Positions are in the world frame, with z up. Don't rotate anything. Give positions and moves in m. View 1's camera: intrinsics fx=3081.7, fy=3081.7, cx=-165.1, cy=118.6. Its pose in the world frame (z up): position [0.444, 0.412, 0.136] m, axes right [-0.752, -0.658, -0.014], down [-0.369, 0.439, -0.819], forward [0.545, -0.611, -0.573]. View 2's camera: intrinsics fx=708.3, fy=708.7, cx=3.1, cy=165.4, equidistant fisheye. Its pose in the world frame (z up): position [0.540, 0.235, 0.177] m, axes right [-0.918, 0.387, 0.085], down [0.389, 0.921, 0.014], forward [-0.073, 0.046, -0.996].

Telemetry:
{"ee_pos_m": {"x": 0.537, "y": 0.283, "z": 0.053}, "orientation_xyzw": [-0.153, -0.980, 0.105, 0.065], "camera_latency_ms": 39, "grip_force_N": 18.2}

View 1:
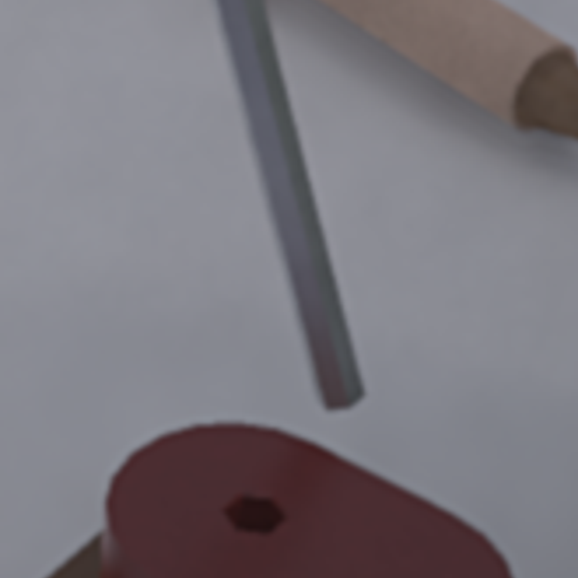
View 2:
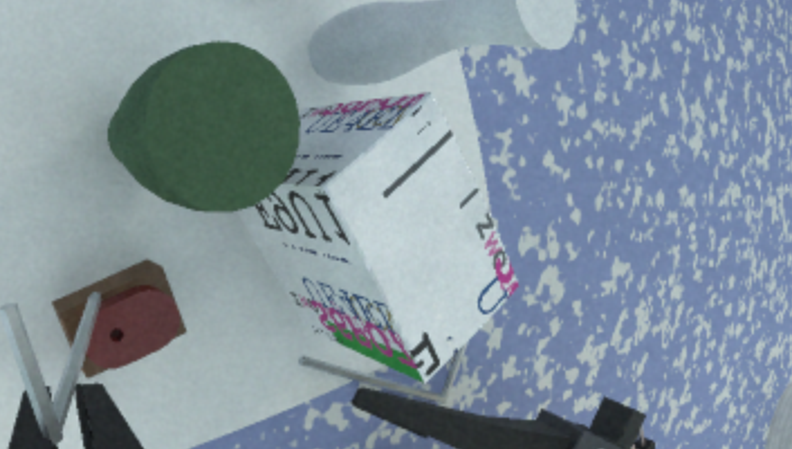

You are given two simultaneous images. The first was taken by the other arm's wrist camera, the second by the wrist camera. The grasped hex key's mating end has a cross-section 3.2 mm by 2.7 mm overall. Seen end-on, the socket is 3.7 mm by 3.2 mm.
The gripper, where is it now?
{"x": 0.537, "y": 0.283, "z": 0.053}
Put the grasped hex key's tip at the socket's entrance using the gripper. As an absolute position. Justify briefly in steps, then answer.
Now at {"x": 0.537, "y": 0.283, "z": 0.053}
Move by {"x": -0.001, "y": 0.012, "z": -0.001}
x: 0.537 - 0.001 = 0.536
y: 0.283 + 0.012 = 0.295
z: 0.053 - 0.001 = 0.052
Final answer: {"x": 0.536, "y": 0.295, "z": 0.052}
